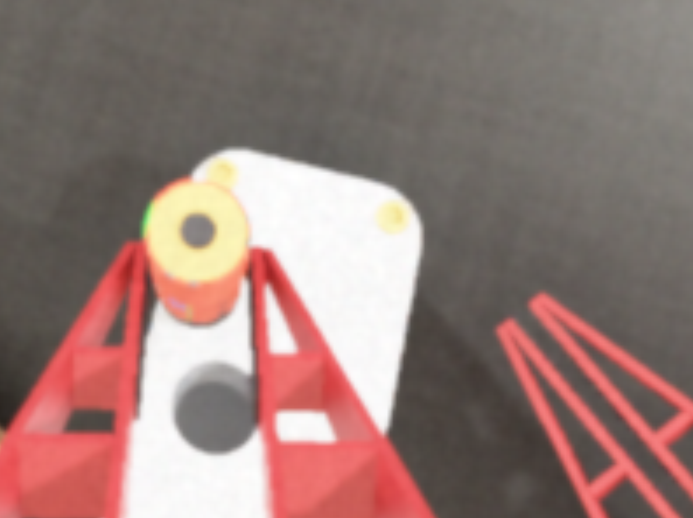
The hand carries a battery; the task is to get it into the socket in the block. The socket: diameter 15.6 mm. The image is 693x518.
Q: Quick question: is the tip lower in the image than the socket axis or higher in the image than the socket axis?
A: Higher
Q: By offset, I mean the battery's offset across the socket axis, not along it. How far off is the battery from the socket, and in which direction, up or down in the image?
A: 19.2 mm up
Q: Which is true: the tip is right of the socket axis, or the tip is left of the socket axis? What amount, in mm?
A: Left, 2.5 mm
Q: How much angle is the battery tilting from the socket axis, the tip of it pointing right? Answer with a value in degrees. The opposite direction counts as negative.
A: 0.3
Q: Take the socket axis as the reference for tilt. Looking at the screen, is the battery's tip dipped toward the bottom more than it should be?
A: No
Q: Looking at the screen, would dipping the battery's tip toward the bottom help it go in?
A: Yes
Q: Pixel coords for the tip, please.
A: (199, 287)
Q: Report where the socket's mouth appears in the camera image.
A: (216, 407)
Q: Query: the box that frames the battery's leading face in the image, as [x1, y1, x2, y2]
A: [158, 245, 241, 329]
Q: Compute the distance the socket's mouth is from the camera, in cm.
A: 21.7 cm
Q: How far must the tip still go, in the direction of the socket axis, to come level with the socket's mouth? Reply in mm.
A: Unclear when looking along the axis: roughly 0 to 13 mm. A side view would help.
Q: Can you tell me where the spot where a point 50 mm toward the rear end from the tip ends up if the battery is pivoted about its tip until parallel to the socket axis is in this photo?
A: (199, 217)
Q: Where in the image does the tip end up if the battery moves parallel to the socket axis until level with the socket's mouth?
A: (199, 291)
